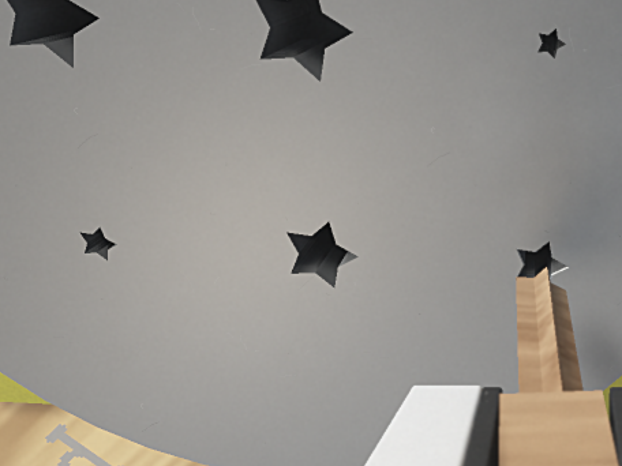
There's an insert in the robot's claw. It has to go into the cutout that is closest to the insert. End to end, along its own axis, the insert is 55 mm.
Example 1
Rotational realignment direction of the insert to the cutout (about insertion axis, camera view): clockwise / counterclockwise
clockwise

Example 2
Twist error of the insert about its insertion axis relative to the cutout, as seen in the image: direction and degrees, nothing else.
counterclockwise 3°

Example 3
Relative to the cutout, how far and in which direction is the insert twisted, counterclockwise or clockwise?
It's twisted 3° counterclockwise.

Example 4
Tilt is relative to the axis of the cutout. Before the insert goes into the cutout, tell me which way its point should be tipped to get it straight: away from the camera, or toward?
Toward

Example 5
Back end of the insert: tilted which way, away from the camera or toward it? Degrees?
Toward the camera, 2°

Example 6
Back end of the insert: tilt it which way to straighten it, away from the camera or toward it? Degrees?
Away from the camera, 2°

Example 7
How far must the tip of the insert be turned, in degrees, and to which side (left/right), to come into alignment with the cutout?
3 degrees, right
